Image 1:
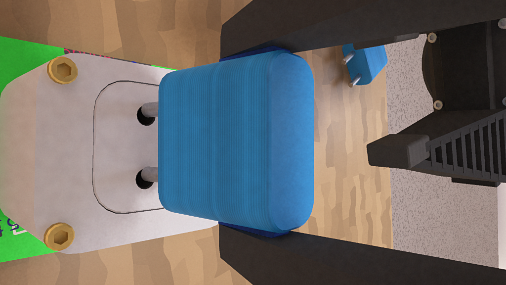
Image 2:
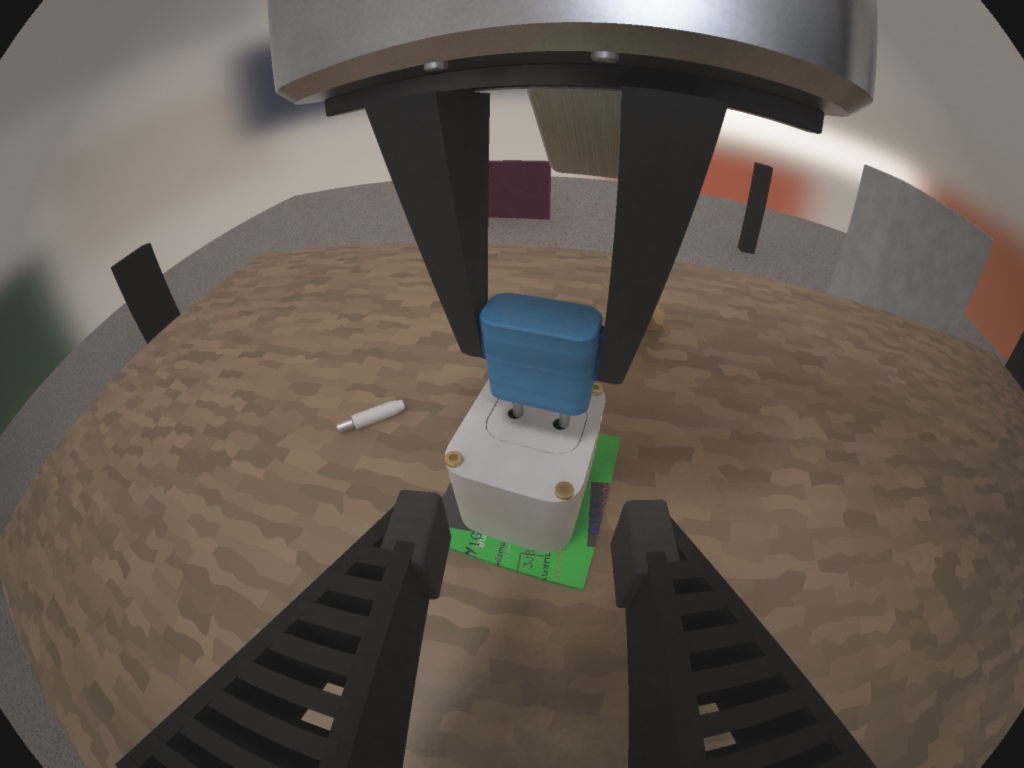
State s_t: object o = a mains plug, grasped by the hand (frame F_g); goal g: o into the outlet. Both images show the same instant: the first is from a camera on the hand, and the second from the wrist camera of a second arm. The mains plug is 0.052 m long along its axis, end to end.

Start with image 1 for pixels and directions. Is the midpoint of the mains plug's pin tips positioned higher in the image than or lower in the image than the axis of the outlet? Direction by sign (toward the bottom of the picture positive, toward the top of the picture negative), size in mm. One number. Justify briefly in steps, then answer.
Leading end at (146,141), outlet at (145,147)
Gap along the axis ≈ 0.4 mm
Pushed straight in, it lands at (146,141)
Its miss has a component of 5.3 px toward the top of the picture
Scale that way ≈ 3.34 px/mm
Offset = 5.3 / 3.34 = 1.6 mm
Answer: -1.6
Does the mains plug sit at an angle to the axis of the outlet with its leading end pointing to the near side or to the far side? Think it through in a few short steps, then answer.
If it were straight, the mains plug would be seen about 28° from end-on
It's seen about 34° from end-on
Its back end leans 34 - 28 = 6° to the far side, so its leading end points to the near side
Answer: near side
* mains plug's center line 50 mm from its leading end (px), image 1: (286,141)
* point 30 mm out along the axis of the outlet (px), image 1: (207,149)
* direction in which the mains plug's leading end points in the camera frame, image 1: [-0.78, 0.00, 0.63]
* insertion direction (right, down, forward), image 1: [-0.71, -0.01, 0.71]
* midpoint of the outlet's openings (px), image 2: (537,418)
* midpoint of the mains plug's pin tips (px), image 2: (541,419)
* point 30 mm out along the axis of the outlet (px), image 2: (538,359)
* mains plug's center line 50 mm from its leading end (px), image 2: (541,318)
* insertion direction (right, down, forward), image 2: [0.03, 0.74, 0.67]
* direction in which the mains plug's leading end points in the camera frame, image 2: [0.06, 0.68, 0.74]
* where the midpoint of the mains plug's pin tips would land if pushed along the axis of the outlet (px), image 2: (541,419)
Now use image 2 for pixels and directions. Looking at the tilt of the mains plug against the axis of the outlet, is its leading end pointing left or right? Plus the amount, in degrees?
right, 1°
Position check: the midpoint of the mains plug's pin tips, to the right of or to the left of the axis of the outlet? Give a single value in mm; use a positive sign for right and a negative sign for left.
1.5
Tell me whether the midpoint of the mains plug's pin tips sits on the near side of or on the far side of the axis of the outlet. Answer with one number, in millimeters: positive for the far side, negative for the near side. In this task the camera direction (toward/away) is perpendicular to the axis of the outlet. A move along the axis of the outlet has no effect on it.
-0.5
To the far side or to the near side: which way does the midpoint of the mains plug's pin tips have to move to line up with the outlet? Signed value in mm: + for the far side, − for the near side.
0.5
